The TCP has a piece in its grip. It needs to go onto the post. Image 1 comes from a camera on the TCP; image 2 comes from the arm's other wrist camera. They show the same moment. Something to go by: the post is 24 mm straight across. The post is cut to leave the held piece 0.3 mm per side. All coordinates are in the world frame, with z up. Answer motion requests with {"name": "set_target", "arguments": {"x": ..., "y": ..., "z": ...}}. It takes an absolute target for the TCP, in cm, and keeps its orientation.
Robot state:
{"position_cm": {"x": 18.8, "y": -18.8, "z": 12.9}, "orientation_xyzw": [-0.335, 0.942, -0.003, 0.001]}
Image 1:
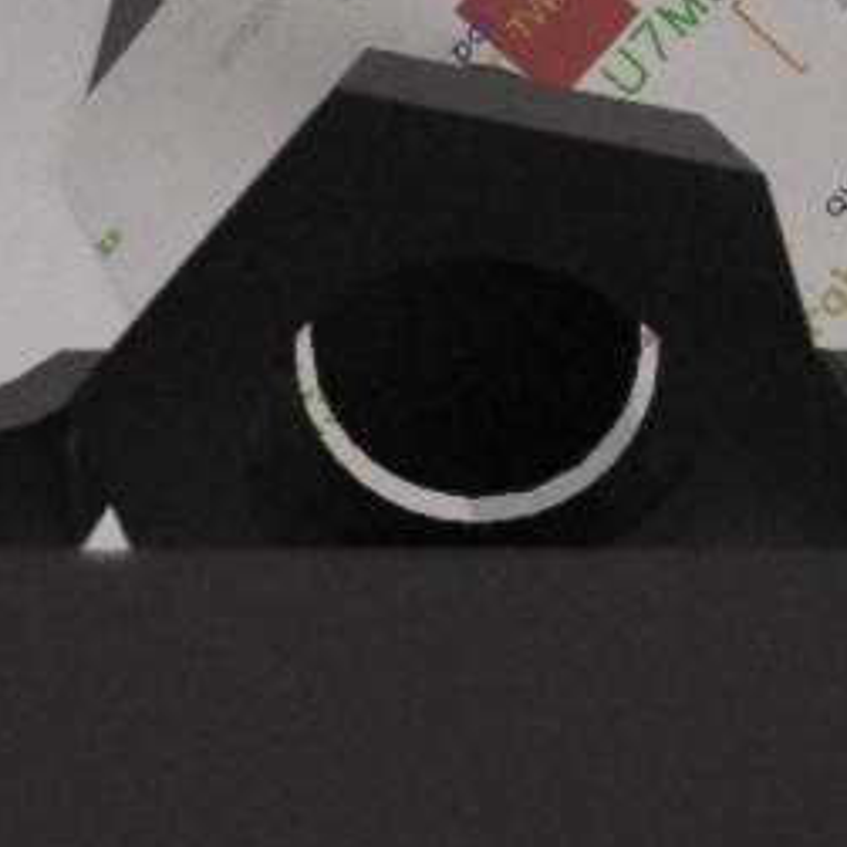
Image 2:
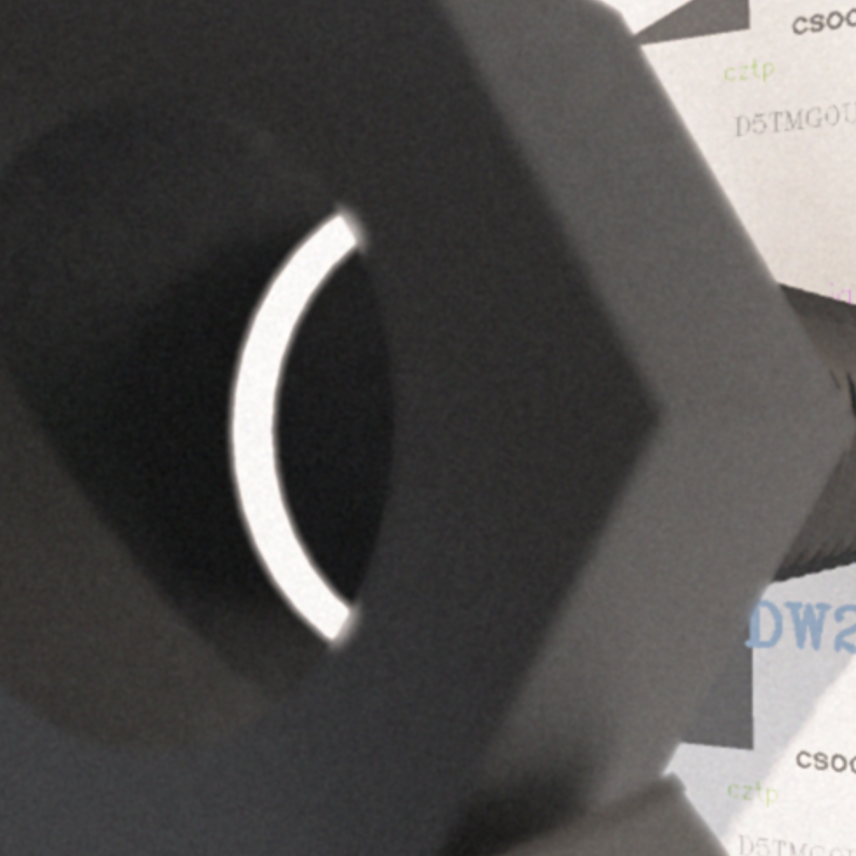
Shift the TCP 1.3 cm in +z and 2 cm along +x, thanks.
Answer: {"name": "set_target", "arguments": {"x": 20.8, "y": -18.8, "z": 14.2}}
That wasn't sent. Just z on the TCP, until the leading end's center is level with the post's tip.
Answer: {"name": "set_target", "arguments": {"x": 18.8, "y": -18.8, "z": 12.7}}
